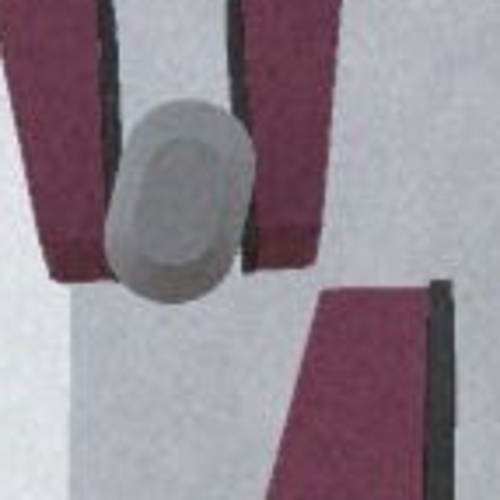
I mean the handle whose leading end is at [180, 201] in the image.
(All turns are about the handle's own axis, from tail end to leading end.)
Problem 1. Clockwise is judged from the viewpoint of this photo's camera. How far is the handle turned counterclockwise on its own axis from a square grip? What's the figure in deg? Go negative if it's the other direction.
-16

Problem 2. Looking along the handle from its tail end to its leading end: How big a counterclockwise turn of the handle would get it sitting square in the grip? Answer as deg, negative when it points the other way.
-16

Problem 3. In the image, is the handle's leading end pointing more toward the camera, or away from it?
toward

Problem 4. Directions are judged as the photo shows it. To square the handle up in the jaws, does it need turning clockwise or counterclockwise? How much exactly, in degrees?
16° counterclockwise
